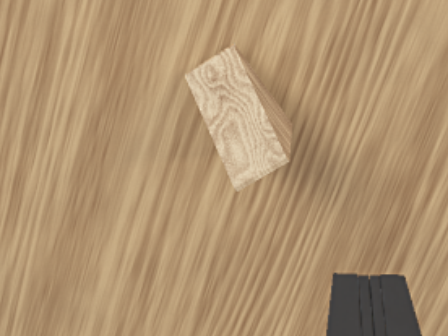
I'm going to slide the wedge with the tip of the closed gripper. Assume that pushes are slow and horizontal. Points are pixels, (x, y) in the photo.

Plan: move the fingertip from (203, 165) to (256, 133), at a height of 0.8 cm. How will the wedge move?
It slides, and turns counterclockwise by about 45° (seen from above).
